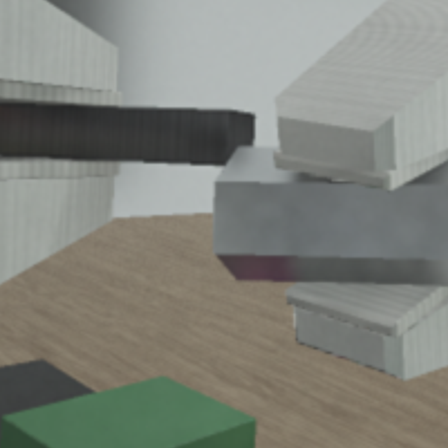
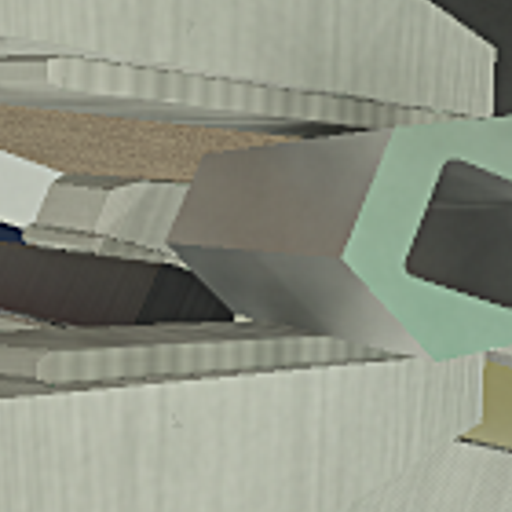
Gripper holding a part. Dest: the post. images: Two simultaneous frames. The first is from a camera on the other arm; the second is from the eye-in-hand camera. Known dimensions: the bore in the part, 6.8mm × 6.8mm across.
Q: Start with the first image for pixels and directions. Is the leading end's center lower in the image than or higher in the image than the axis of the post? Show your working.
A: Leading end at (235,213), post at (241,139)
Gap along the axis ≈ 1.0 mm
Pushed straight on, it lands at (226,212)
Its miss has a component of 74.3 px toward the bottom of the picture
Scale that way ≈ 9.02 px/mm
Offset = 74.3 / 9.02 = 8.2 mm
=> lower
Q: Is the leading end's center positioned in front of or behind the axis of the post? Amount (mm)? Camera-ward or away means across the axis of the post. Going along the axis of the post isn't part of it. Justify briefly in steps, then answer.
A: The first image: leading end at (235,213), post at (241,139)
The second image: leading end at (271,227), post at (189,313)
Let g be the gap along the axis, d the offset away from the first image's camera, and s the offset downward in the first image
s ≈ 8.2 mm
In the first image it looks -0.4 mm out along the axis: 0.88 g + 0.47 d - 0.02 s = -0.4
In the second image it looks 3.6 mm out along the axis: 0.33 g - 0.94 d + 0.13 s = 3.6
Solving: g = 1.0 mm, d = -2.3 mm
=> in front, 2.3 mm
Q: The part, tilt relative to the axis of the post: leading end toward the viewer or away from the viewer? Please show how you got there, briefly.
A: If it were straight, the part would be seen about 62° from end-on
It's seen about 69° from end-on
Its rear end leans 69 - 62 = 7° away from the viewer, so its leading end points toward the viewer
=> toward
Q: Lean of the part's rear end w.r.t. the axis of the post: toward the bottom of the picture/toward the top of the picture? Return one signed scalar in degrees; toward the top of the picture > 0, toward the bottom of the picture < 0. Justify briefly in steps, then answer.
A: Leading end at (235,213)
20 mm back along its center line: (416,217)
If it were straight, that would be at (411,224)
The difference has a component of 6.4 px toward the top of the picture
At about 9.58 px/mm, that's 6.4 / 9.58 = 0.7 mm
Its rear end leans asin(0.7 / 20) = 2° that way, so its leading end points toward the bottom of the picture
=> 2
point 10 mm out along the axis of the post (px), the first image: (324,142)
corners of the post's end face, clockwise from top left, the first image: (228,108), (256,113), (253,167), (225,166)
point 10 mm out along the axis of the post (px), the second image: (242,324)
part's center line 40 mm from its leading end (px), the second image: (463,234)
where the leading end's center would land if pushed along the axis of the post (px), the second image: (265,227)
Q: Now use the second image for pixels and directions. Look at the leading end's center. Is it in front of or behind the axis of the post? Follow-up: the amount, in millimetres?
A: behind, 4.2 mm
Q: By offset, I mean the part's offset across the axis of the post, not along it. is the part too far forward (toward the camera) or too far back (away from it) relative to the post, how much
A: too far back, 4.2 mm
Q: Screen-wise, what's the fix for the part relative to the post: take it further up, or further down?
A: Take it further down on the screen.
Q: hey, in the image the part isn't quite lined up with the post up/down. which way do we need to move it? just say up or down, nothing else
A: down
